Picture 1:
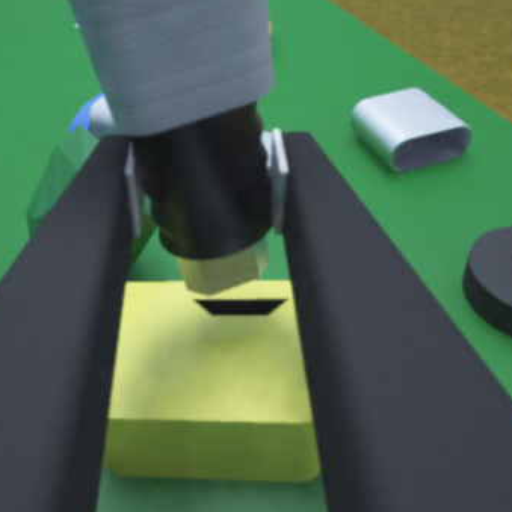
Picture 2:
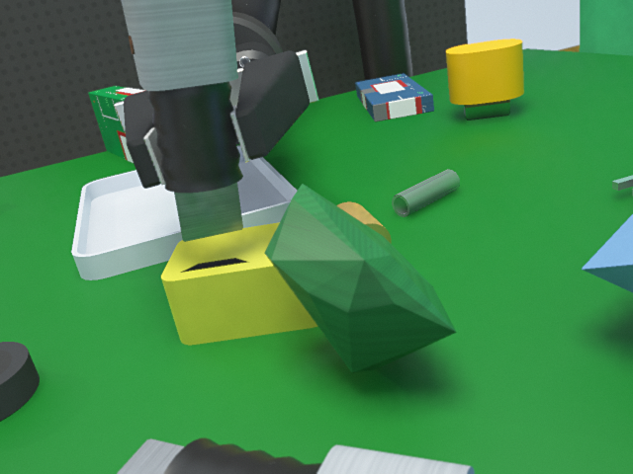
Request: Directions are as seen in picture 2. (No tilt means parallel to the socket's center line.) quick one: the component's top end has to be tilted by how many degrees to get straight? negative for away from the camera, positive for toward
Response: -2°
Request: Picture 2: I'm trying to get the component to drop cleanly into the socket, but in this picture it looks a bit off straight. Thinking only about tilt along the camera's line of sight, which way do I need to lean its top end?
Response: Away from the camera
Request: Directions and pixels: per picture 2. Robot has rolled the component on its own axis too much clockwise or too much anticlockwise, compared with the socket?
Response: anticlockwise
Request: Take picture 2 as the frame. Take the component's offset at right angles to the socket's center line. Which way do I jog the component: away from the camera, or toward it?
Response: toward
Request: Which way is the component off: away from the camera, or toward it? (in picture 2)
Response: away
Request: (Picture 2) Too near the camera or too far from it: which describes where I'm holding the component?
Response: Too far from it.
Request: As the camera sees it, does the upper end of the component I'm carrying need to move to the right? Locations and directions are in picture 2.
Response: No
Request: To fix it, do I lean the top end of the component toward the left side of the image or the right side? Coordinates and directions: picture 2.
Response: Left side
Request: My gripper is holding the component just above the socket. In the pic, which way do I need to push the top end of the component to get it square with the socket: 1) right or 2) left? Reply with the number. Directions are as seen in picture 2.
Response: 2
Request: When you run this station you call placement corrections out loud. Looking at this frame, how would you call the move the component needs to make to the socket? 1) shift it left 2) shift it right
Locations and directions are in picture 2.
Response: 1
